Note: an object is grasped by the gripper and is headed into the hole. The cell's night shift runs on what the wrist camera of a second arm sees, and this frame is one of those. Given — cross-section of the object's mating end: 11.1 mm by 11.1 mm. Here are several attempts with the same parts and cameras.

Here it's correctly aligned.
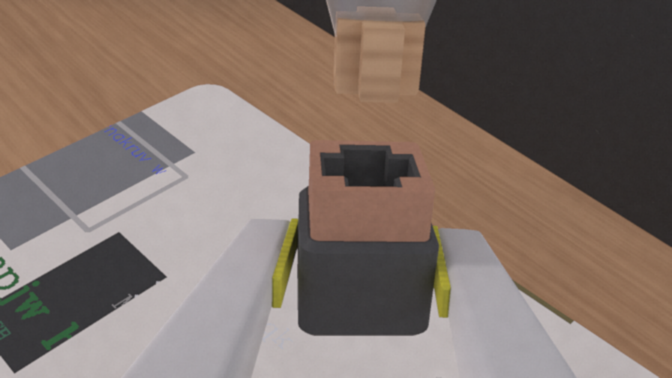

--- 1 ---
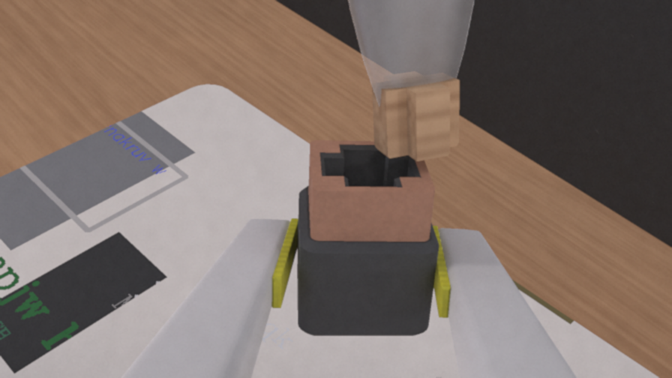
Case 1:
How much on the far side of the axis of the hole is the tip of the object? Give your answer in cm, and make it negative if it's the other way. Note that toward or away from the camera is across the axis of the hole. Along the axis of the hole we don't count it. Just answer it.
0.32

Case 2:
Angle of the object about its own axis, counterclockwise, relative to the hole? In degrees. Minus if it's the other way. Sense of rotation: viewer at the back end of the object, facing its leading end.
16

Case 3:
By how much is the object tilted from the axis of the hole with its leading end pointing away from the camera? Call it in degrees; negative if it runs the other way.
-4
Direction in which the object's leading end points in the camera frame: [0.06, 0.92, 0.39]

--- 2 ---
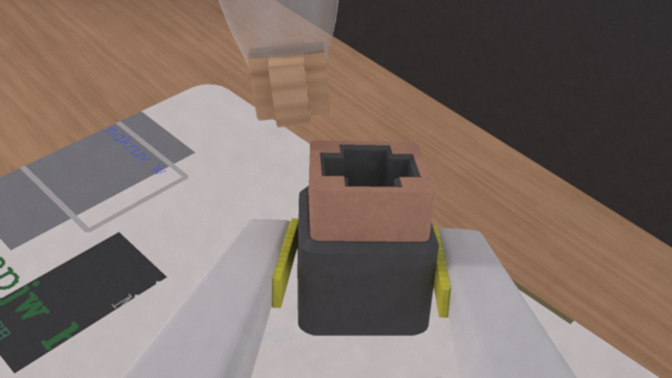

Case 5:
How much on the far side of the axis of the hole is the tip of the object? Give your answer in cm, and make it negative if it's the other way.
1.03

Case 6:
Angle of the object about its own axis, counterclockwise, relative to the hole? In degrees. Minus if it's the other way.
0

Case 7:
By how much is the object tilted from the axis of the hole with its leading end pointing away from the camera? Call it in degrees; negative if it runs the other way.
4
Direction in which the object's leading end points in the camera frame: [0.08, 0.85, 0.53]

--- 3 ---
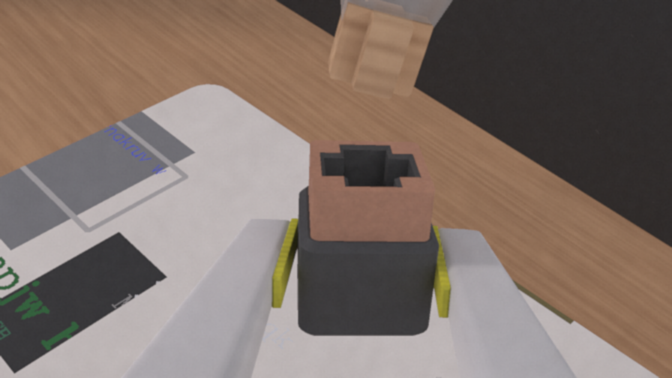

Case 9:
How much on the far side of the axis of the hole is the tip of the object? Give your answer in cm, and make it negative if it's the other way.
-0.11

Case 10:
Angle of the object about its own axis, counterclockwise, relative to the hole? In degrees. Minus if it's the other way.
0

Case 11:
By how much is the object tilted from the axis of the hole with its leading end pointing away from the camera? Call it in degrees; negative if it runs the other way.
-2
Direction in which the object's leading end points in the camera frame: [-0.26, 0.86, 0.43]

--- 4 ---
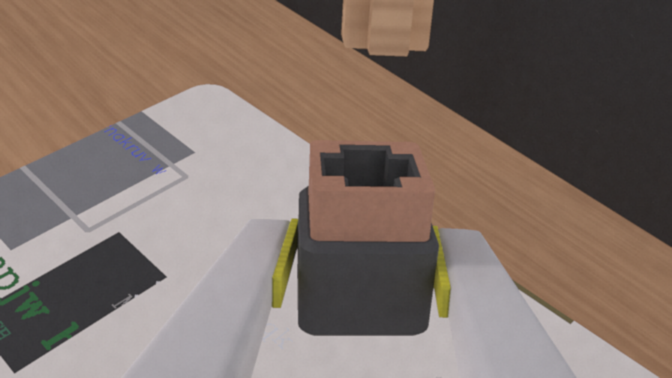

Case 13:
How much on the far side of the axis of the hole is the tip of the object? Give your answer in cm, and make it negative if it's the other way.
0.15

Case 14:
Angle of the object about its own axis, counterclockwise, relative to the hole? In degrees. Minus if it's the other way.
0

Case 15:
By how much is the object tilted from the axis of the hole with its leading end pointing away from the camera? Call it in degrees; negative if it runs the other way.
-1
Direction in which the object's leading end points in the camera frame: [-0.05, 0.90, 0.44]

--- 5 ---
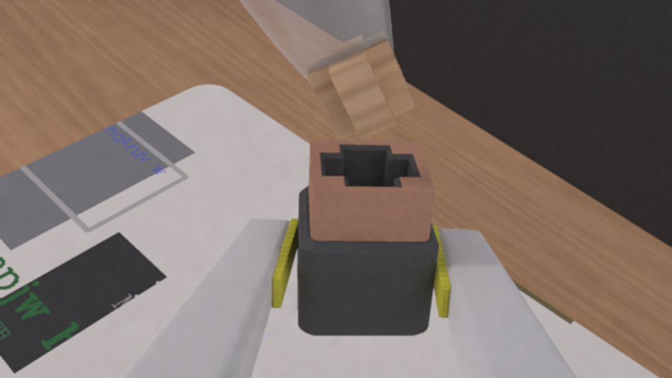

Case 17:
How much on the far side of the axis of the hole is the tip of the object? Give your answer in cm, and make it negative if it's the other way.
-0.22

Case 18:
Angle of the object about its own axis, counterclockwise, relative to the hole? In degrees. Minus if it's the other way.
-2
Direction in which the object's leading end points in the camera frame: [0.42, 0.81, 0.42]

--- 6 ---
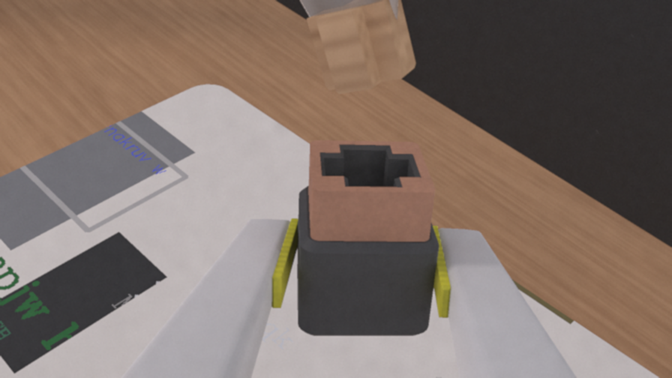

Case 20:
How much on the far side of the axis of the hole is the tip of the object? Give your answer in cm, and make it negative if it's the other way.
-0.23

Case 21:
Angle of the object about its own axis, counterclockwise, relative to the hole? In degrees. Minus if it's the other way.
-29

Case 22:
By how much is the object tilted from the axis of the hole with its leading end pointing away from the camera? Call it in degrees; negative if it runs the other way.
-6
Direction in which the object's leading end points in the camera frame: [0.27, 0.90, 0.33]

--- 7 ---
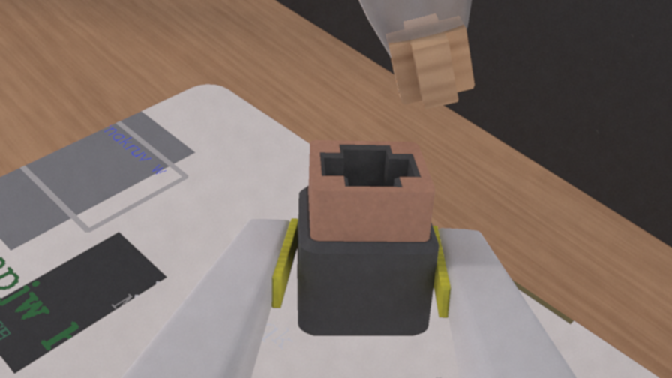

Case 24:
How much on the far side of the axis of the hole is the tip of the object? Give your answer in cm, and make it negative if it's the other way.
1.27

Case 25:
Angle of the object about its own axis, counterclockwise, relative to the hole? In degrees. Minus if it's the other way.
-1

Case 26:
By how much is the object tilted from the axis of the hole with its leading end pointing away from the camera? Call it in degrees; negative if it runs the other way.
9
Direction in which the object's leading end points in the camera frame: [0.24, 0.80, 0.55]
